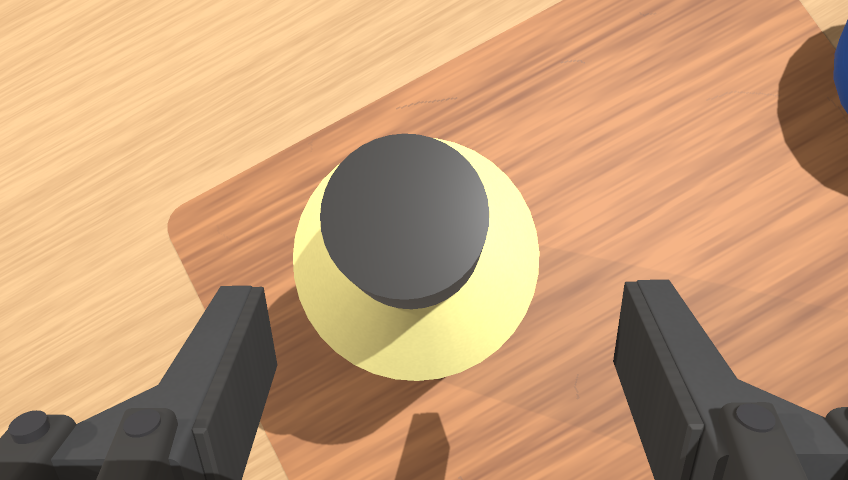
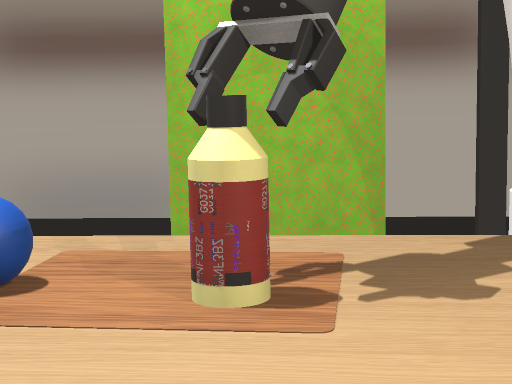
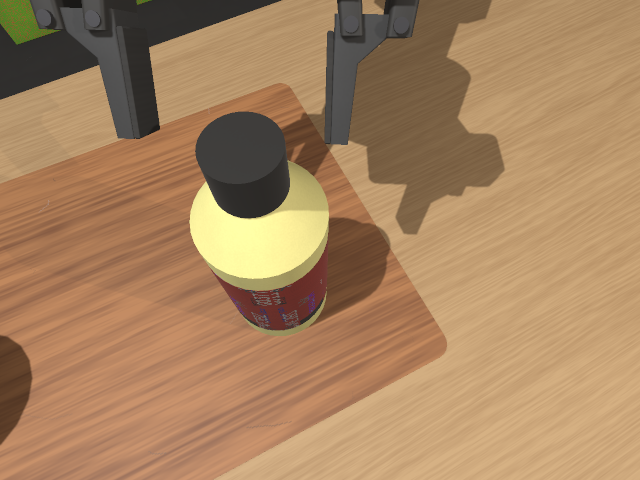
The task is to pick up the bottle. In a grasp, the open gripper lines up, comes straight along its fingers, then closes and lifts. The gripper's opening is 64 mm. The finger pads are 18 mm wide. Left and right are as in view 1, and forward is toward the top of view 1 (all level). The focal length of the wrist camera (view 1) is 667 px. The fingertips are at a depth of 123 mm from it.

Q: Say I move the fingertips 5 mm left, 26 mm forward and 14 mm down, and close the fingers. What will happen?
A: It's held firmly, and lifts cleanly.

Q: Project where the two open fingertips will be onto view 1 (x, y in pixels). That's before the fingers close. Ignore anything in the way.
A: (268, 208) and (570, 202)

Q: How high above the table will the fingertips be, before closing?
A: 113 mm

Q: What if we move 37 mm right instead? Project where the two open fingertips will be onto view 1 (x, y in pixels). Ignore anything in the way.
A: (471, 326) and (823, 321)

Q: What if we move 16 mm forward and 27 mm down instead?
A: (304, 261) and (583, 256)

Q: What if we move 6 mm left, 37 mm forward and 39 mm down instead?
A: (293, 186) and (547, 182)

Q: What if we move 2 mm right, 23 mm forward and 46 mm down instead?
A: (327, 246) and (574, 242)

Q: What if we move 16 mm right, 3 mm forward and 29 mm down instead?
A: (371, 318) and (653, 315)

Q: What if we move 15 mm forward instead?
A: (274, 246) and (613, 240)
